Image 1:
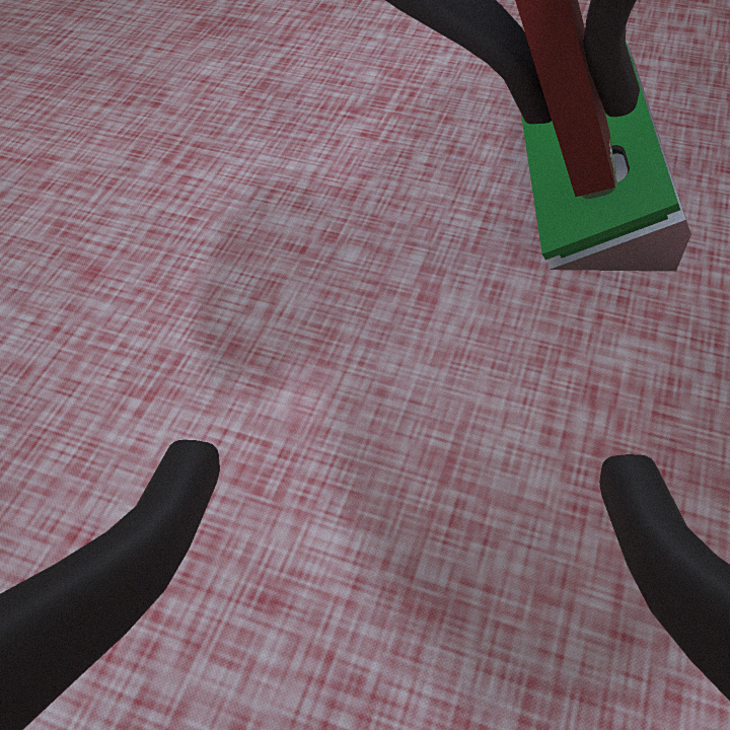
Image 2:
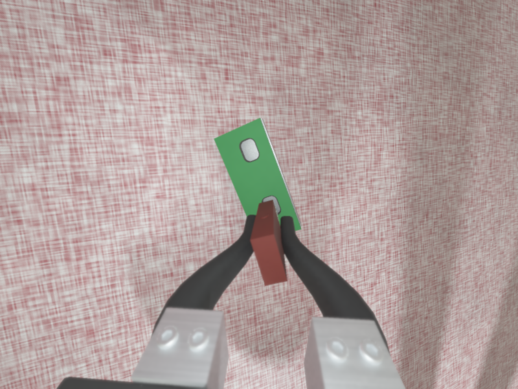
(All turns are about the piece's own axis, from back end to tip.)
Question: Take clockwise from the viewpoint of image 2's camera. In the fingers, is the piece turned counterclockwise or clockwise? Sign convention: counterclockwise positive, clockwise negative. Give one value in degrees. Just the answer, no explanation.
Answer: 16.8

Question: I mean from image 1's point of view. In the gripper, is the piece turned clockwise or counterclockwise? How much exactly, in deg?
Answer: Counterclockwise, 16.8°

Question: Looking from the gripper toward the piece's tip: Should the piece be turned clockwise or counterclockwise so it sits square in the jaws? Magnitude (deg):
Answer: Clockwise, 16.8°

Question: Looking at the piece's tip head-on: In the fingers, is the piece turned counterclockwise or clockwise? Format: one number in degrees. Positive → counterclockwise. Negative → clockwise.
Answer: -16.8
